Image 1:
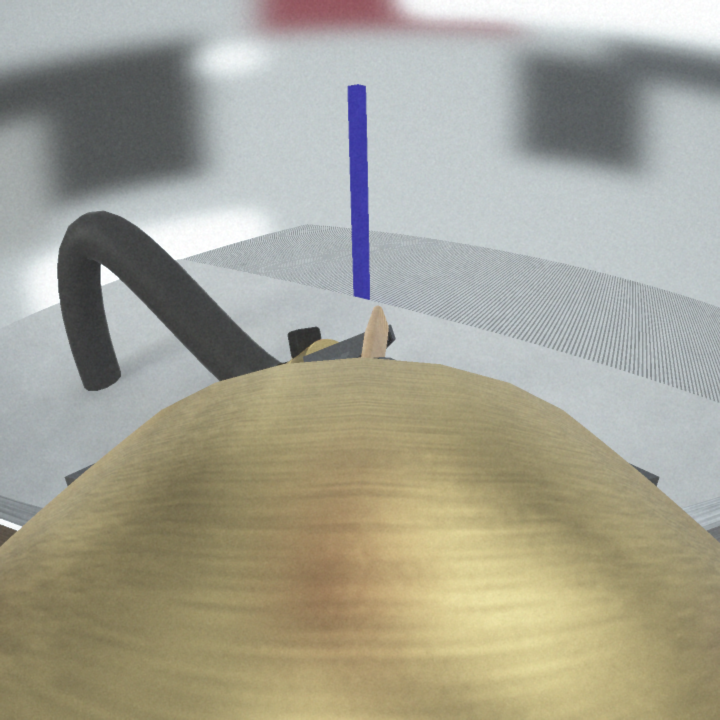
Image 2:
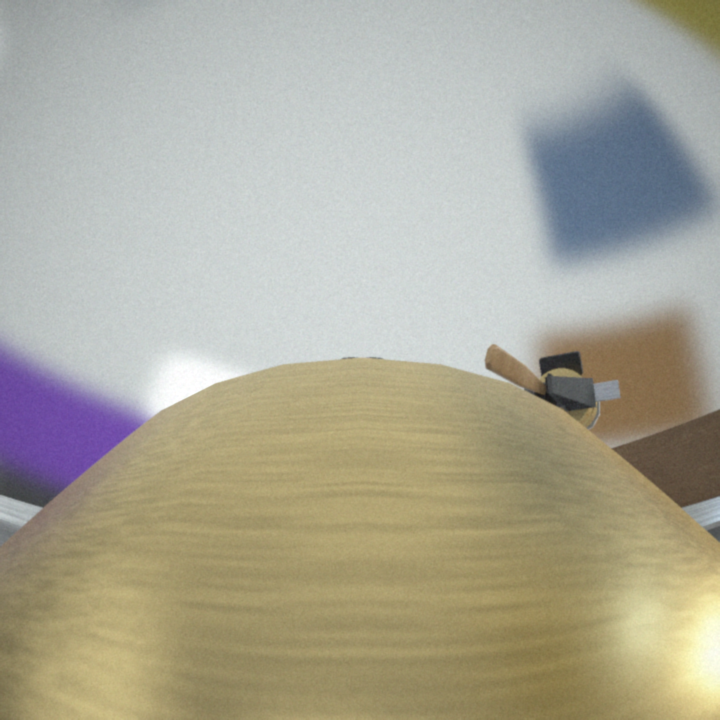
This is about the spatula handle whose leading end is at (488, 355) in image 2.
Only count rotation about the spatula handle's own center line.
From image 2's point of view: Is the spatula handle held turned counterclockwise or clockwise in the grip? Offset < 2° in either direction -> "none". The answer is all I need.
clockwise

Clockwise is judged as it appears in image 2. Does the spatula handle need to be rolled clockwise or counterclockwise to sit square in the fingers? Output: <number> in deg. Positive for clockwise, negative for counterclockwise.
-20

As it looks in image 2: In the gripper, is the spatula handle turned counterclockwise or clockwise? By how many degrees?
clockwise, 20°
